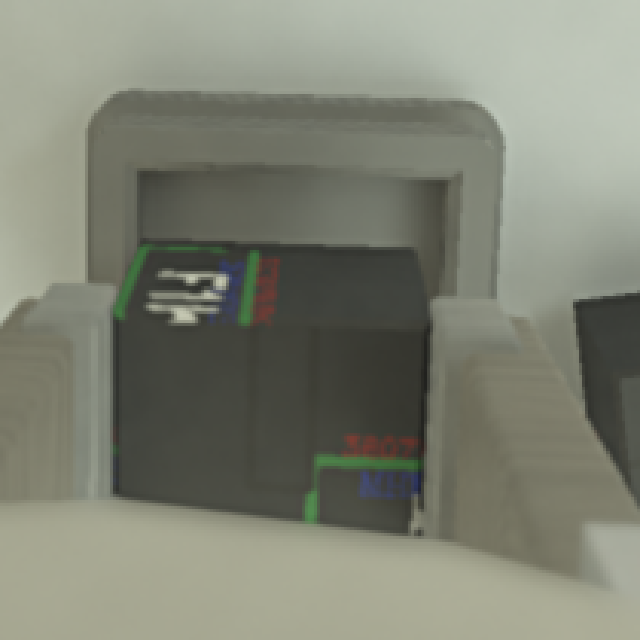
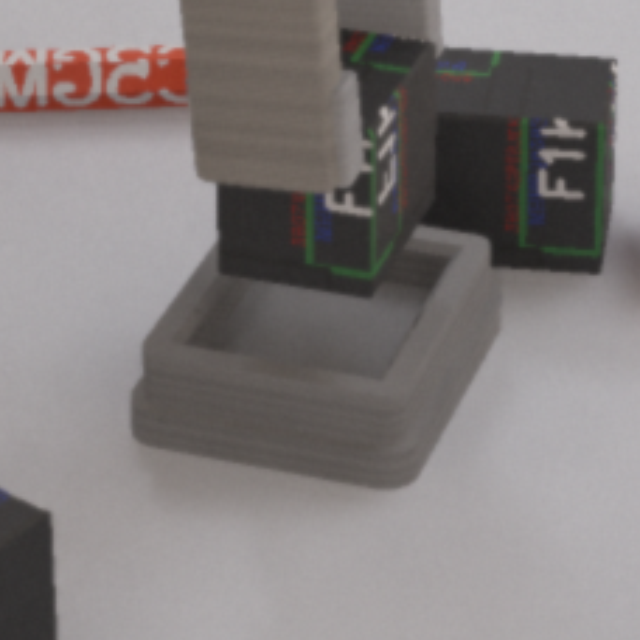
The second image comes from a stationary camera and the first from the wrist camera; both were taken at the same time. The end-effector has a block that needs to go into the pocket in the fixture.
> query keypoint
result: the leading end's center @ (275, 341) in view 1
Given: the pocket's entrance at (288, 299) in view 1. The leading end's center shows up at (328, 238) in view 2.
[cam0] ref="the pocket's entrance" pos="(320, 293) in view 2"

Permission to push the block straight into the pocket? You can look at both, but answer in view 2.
Yes. It's lined up and straight, so guide it straight in.
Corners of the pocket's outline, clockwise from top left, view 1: (135, 171), (450, 181), (437, 423), (134, 410)
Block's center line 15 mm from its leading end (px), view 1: (271, 387)
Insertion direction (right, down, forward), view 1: [0.09, -0.23, 0.97]
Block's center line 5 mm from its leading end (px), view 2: (328, 210)
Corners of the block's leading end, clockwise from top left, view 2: (291, 181), (429, 203), (368, 299), (224, 274)
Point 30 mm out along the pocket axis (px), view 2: (318, 121)
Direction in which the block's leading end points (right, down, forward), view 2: [-0.01, 0.90, 0.43]
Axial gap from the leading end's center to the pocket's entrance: 11 mm
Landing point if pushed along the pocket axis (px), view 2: (329, 299)
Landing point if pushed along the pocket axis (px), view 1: (277, 313)
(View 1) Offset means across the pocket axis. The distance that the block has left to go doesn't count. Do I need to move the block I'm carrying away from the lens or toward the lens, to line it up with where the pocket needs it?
I need to move it toward the lens.
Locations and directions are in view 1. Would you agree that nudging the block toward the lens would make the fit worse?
No
